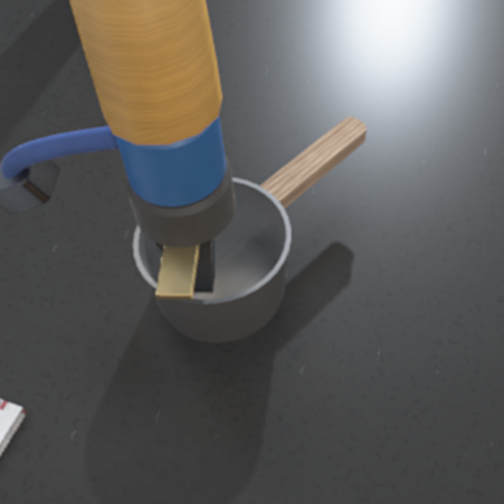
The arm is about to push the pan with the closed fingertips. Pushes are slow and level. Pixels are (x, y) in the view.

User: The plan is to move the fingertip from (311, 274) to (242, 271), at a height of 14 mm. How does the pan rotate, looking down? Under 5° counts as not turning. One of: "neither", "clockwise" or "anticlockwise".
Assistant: neither
